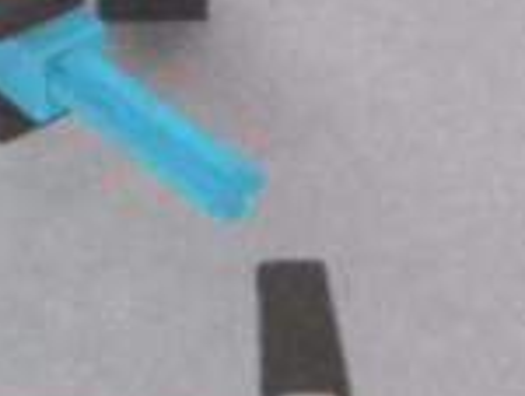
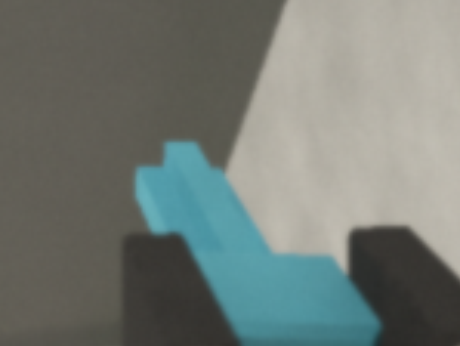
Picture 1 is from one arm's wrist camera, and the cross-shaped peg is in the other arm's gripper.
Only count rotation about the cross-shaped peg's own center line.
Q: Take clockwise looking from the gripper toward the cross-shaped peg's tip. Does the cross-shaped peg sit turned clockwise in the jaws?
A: yes
